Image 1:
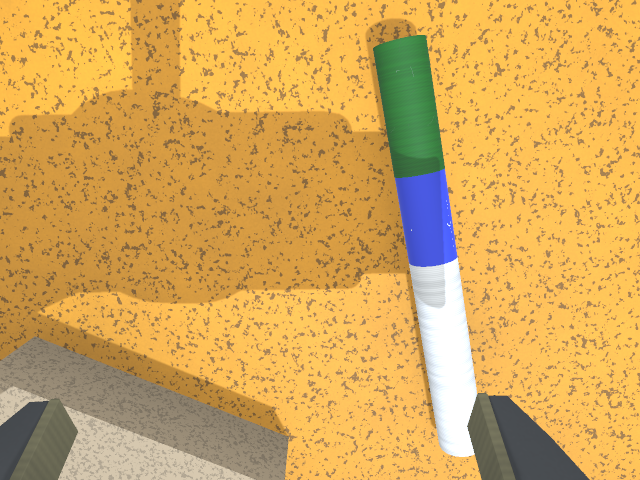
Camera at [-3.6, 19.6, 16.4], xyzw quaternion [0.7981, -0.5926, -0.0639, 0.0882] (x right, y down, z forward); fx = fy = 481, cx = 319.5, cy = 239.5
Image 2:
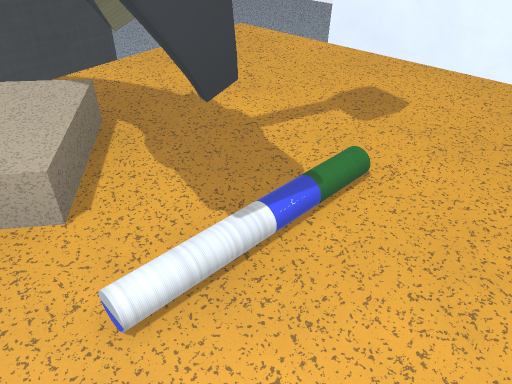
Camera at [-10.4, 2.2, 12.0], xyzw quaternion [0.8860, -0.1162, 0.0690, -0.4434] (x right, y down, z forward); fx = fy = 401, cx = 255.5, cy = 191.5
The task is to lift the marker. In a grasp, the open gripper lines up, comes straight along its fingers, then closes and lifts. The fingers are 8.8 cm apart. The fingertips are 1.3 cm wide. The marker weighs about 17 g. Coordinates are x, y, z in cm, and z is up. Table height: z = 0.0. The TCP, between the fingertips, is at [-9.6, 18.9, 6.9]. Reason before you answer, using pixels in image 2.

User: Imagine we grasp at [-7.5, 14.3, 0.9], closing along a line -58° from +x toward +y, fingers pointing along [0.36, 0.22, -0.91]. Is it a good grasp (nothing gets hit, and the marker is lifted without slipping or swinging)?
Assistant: Open fingertips: [174, 183] and [331, 284]
Their height above the table: 0.9 cm
Way in: clear.
The fingers overlap it by 1.0 cm from their tips.
Width at the pads: 1.5 cm
Once gripped, the pads press on it about 5° from head-on.
Weight: about 17 g
Center of mass: [262, 218]
The pads can hold that.
Answer: Yes.
